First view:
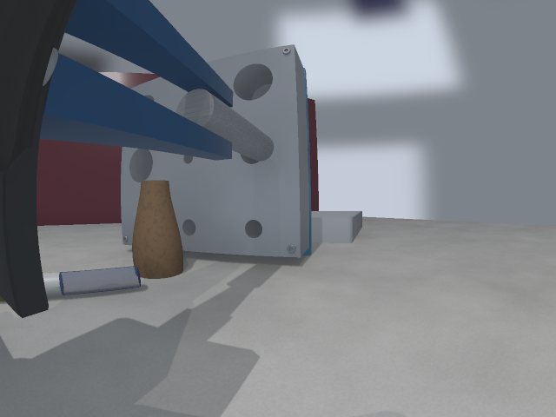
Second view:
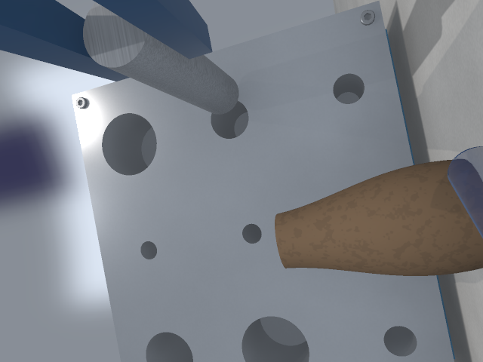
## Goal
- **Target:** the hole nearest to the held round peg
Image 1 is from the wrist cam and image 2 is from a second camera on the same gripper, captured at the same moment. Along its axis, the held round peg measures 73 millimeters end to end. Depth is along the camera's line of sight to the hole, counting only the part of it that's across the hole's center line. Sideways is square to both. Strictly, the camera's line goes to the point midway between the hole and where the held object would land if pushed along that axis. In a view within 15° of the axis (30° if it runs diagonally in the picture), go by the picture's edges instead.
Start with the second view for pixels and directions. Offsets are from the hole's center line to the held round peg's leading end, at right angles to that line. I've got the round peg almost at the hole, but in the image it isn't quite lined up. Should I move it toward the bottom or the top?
bottom
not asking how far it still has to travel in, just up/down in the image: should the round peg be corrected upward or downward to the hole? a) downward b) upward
a
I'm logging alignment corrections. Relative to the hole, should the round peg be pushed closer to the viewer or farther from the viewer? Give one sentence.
It should be pushed closer to the viewer.
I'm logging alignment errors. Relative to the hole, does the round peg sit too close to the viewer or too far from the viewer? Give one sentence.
It sits too far from the viewer.
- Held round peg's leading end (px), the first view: [260, 147]
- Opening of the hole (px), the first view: [252, 151]
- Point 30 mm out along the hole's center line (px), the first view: [232, 141]
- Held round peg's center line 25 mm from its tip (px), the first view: [245, 138]
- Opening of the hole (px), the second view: [229, 118]
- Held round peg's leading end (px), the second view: [219, 94]
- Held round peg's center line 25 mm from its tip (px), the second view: [196, 80]
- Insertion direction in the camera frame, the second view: [0.27, -0.03, 0.96]
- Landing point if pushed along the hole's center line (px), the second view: [226, 98]
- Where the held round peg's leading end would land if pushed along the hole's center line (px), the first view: [265, 150]
